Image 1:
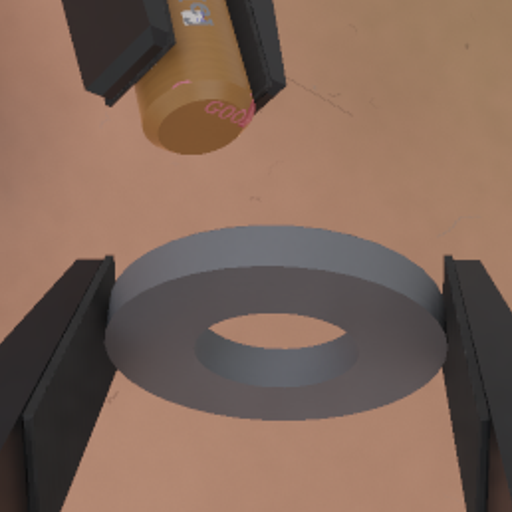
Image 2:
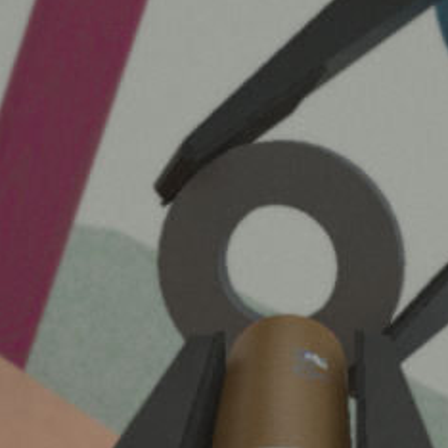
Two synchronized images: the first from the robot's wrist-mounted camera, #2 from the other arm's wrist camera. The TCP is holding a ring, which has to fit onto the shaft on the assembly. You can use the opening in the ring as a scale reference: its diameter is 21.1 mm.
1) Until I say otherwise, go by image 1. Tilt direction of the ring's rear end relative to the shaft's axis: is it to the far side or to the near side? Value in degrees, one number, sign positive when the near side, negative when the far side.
1
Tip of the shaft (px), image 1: (201,127)
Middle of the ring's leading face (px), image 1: (278,312)
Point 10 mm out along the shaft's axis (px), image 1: (214,181)
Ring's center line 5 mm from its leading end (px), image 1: (276,347)
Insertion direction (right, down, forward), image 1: [-0.26, -0.74, 0.62]
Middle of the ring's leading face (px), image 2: (276,266)
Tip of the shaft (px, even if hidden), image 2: (287,363)
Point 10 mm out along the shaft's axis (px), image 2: (288,335)
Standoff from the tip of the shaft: 32.8 mm
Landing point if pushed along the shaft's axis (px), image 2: (269,343)
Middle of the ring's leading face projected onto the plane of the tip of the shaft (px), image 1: (227,120)
